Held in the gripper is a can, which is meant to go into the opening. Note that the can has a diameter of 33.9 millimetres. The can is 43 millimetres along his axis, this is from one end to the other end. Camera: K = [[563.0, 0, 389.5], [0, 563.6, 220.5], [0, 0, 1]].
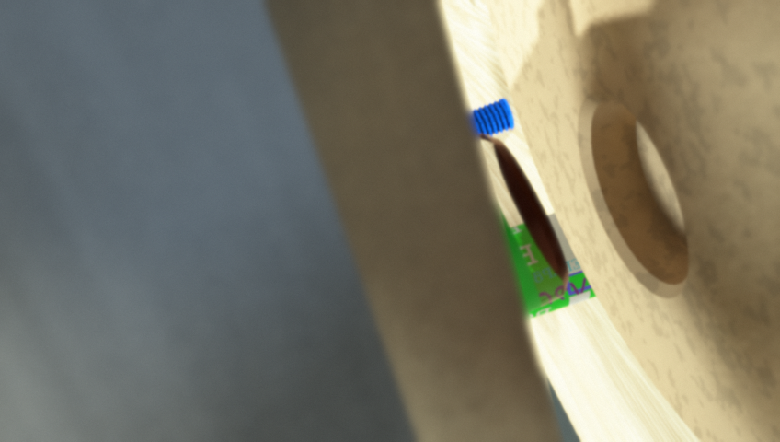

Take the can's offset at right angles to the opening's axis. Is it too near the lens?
Yes
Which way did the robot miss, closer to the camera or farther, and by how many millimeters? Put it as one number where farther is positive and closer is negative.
-1.2 mm
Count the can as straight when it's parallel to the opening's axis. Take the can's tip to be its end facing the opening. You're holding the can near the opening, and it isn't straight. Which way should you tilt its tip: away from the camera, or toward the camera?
away
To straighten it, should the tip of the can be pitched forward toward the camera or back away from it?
The tip should be pitched back away from the camera.
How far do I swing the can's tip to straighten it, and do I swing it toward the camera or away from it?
2°, away from the camera
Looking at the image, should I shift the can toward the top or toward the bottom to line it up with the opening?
Shift it toward the bottom of the image.
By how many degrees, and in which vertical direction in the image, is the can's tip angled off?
6° up
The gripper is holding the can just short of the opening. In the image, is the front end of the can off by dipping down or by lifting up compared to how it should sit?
up
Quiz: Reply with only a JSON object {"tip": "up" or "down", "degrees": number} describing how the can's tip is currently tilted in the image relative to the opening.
{"tip": "up", "degrees": 6}
